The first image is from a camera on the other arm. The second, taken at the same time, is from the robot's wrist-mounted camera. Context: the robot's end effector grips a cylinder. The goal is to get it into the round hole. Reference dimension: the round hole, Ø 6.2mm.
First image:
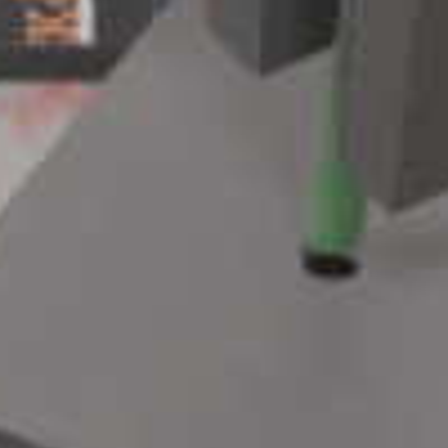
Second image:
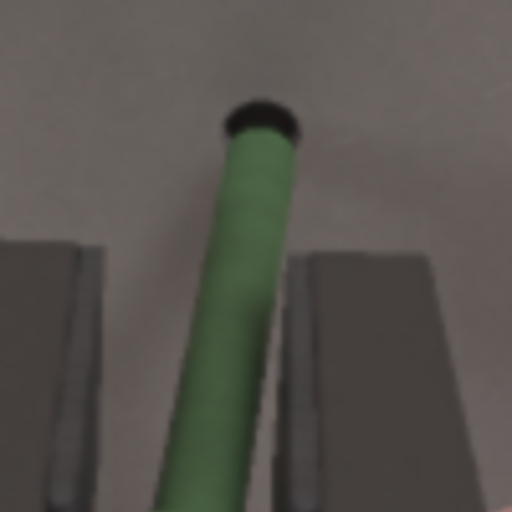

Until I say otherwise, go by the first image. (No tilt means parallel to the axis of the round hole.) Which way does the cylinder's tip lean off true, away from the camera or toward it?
Away
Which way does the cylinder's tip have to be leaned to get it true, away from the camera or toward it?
Toward
